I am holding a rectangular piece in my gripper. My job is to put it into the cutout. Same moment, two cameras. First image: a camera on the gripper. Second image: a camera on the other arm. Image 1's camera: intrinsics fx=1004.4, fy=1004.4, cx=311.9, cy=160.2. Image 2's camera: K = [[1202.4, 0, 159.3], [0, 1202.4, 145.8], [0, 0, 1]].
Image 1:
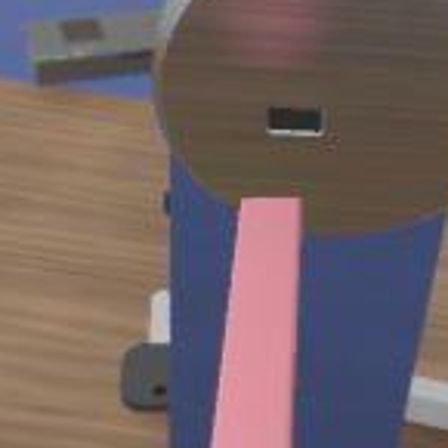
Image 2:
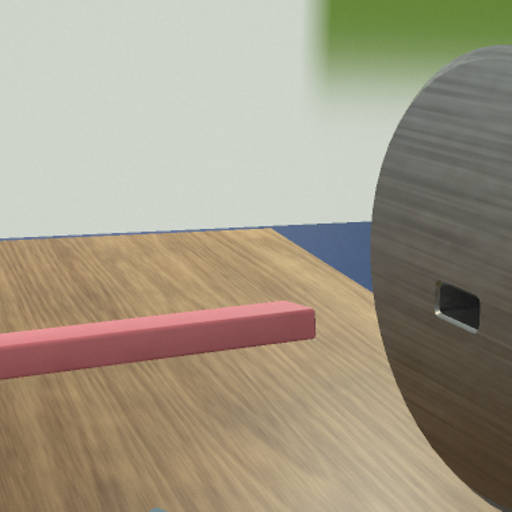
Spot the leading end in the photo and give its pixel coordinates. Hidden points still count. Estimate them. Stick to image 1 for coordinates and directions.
(271, 207)

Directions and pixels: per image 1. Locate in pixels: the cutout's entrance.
(294, 121)

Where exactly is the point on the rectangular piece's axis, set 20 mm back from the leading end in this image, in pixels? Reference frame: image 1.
(262, 320)

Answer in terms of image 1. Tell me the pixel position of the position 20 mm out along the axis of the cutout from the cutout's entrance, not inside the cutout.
(293, 208)

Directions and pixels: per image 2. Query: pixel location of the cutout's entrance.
(456, 306)

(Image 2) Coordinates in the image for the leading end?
(300, 318)

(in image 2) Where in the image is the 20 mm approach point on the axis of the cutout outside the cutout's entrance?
(309, 323)

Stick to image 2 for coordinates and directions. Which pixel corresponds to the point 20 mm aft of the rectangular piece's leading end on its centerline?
(137, 339)

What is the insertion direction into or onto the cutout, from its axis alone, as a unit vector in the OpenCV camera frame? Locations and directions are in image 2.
[0.92, -0.05, 0.38]

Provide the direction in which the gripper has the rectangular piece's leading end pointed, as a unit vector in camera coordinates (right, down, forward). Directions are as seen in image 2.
[0.93, -0.06, 0.36]

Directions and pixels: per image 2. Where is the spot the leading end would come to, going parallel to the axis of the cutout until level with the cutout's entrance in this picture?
(442, 302)

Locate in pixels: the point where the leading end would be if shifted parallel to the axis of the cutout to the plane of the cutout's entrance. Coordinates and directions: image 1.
(275, 122)

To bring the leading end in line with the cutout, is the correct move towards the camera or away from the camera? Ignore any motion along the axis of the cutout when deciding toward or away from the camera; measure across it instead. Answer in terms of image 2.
Towards

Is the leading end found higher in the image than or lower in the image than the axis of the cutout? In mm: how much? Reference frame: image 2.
0.7 mm higher

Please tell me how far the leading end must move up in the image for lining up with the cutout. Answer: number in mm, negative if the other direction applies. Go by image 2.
-0.7

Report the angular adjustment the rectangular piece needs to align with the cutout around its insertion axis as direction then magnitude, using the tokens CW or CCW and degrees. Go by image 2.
CW 8

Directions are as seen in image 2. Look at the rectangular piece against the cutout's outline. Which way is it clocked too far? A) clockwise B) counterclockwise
B

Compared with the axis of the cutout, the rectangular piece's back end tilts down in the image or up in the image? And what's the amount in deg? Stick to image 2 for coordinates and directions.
0 degrees

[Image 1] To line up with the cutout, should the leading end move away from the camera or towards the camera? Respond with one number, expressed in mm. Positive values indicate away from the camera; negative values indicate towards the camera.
-0.1
